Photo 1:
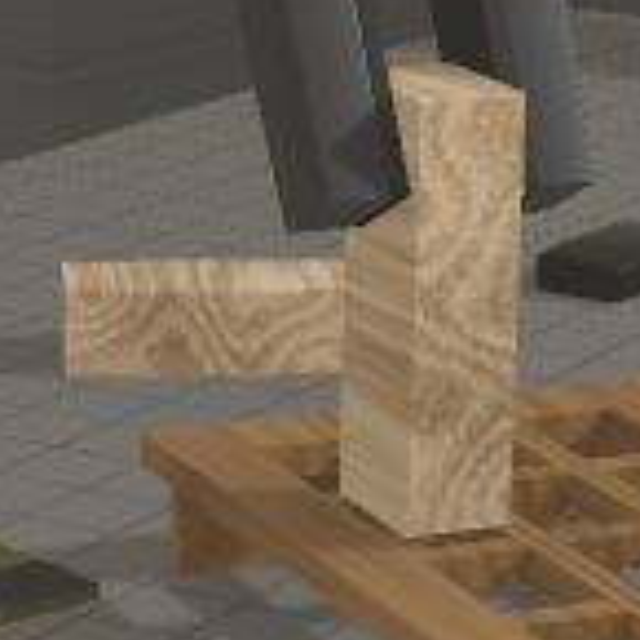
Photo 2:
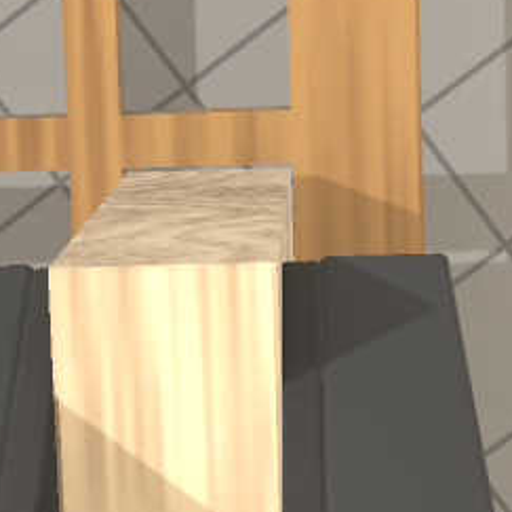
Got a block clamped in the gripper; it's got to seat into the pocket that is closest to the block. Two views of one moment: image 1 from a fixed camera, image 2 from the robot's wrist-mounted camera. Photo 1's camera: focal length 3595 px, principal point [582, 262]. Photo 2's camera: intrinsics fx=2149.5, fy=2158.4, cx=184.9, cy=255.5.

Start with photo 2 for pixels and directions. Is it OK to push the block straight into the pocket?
Yes. It's lined up and straight, so push it straight in.
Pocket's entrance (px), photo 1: [424, 519]
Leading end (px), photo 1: [423, 510]
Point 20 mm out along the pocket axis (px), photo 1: [428, 363]
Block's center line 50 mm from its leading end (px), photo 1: [435, 113]
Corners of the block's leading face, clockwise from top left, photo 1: [338, 494], [438, 482], [509, 527], [407, 540]
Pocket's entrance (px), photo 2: [210, 283]
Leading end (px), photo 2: [213, 284]
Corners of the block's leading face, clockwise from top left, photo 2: [127, 172], [290, 167], [297, 395], [136, 398]
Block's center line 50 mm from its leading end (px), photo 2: [172, 411]
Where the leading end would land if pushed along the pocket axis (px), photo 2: [213, 282]
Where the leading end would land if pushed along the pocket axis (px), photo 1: [422, 519]
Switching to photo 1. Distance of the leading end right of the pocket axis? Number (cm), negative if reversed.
-0.02
